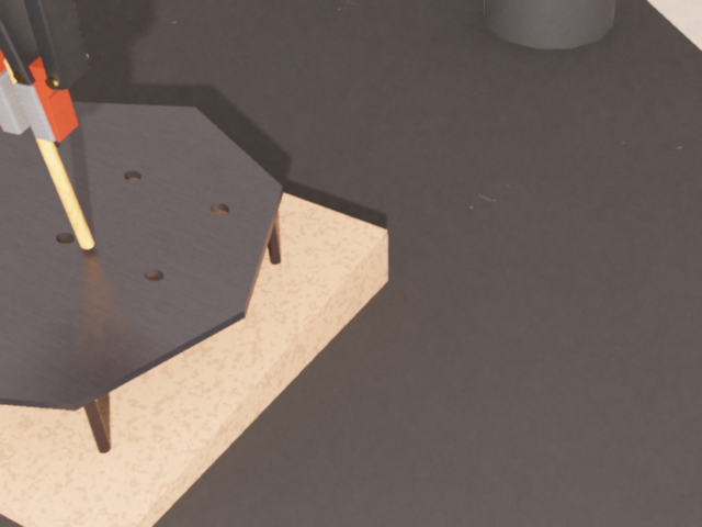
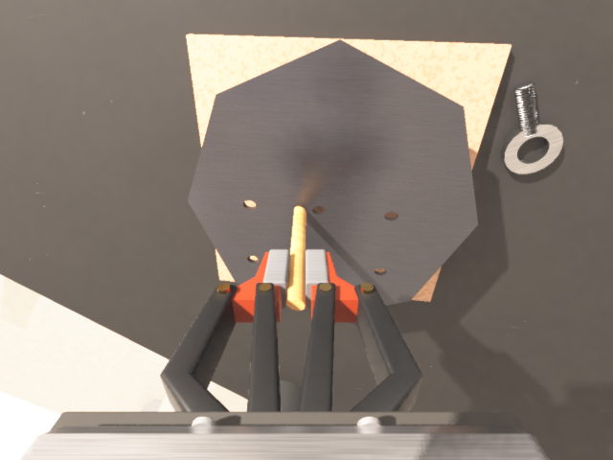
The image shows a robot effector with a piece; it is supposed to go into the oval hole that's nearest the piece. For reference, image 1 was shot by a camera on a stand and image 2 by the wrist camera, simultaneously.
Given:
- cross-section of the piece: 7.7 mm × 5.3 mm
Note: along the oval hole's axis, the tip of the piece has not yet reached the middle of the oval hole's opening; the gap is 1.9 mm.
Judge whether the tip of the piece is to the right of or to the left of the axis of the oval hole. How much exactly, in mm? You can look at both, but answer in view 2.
left, 11.6 mm
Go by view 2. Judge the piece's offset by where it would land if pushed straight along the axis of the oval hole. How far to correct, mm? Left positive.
-11.6 mm
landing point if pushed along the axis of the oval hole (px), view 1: (88, 247)
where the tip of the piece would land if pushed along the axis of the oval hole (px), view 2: (300, 209)
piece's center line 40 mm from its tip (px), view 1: (53, 162)
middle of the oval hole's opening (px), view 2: (319, 210)
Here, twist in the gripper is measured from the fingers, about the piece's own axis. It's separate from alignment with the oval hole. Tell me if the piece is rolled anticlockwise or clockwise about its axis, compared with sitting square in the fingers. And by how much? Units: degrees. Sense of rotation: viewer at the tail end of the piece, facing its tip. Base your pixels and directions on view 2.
clockwise, 28°
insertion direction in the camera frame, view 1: [0.08, 0.72, 0.69]
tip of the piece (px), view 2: (300, 210)
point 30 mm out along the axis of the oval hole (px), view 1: (47, 180)
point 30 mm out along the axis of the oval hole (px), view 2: (314, 233)
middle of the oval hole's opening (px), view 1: (65, 238)
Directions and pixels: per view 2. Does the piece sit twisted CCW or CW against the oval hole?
It sits twisted 26° CW.
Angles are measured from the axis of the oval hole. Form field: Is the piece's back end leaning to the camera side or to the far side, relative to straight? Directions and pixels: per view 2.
The back end leans 2° to the camera side.
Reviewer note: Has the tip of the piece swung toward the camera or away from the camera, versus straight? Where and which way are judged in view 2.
The tip has swung 2° away from the camera.
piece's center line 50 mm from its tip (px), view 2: (298, 253)
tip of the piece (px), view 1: (87, 243)
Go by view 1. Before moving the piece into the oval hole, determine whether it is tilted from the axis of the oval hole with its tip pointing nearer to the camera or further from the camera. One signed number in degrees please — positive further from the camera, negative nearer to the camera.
-5
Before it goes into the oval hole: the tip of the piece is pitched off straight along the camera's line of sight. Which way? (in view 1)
Toward the lens
